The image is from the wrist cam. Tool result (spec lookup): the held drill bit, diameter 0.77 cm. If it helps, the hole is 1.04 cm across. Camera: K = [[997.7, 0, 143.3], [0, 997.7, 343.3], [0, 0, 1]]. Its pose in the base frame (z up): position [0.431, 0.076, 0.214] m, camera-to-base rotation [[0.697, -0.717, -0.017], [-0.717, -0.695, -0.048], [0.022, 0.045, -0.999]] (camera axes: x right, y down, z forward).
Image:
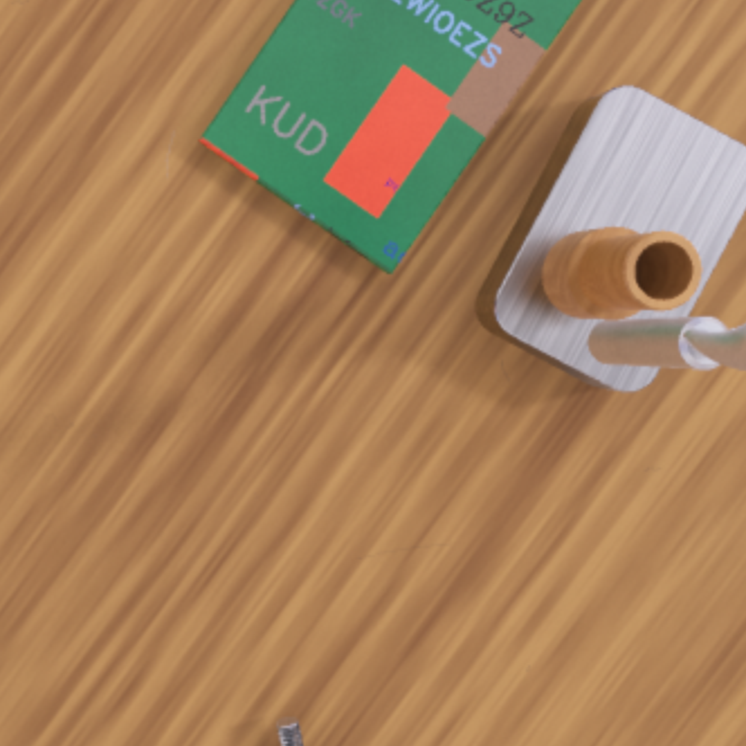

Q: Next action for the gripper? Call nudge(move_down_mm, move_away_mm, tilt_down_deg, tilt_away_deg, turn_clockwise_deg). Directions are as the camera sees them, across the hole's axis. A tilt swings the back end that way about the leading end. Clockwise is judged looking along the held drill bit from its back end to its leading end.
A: nudge(-12.6, 10.0, 2, 0, 0)

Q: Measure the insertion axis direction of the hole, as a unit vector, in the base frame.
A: [0.00, 0.00, -1.00]

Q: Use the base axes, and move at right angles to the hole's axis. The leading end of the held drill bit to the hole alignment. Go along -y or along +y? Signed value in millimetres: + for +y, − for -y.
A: 1.4

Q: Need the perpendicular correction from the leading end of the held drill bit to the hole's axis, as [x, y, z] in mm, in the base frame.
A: [16.0, 1.4, 0.0]

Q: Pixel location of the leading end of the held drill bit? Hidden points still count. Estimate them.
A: (607, 342)

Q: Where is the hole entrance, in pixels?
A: (663, 270)

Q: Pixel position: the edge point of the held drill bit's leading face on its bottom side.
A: (607, 360)

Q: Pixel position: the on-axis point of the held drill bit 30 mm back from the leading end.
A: (709, 343)

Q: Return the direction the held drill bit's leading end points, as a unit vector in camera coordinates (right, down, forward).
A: [-0.02, -0.01, 1.00]

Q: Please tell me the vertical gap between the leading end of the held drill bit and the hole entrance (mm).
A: 1.1 mm

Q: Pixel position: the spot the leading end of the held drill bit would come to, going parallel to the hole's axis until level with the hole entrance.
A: (604, 342)
